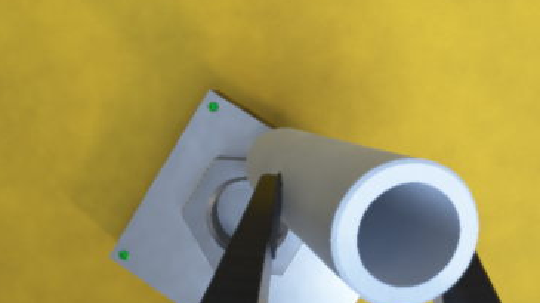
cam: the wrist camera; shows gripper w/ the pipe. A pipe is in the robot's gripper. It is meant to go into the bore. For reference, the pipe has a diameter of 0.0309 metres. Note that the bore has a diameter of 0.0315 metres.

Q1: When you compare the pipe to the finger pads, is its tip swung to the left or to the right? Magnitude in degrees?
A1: left, 17°
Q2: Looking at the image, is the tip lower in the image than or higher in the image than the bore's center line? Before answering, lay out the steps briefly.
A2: Tip at [285, 166], bore at [247, 218]
Gap along the axis ≈ 14.0 mm
Pushed straight in, it lands at [288, 162]
Its miss has a component of 57.0 px toward the top of the picture
Scale that way ≈ 2.34 px/mm
Offset = 57.0 / 2.34 = 24.4 mm
Answer: higher
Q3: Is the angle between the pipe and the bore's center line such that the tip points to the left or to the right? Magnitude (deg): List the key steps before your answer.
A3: Tip at [285, 166]
50 mm back along its center line: [317, 185]
If it were straight, that would be at [267, 185]
The difference has a component of 48.8 px to the right
At about 3.29 px/mm, that's 48.8 / 3.29 = 14.8 mm
Its tail end leans asin(14.8 / 50) = 17° that way, so its tip points to the left
Answer: left, 17°
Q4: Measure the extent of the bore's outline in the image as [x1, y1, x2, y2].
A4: [210, 181, 285, 253]
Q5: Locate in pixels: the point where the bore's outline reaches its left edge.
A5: [210, 215]
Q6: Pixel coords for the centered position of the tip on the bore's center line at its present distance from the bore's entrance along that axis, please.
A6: [241, 224]
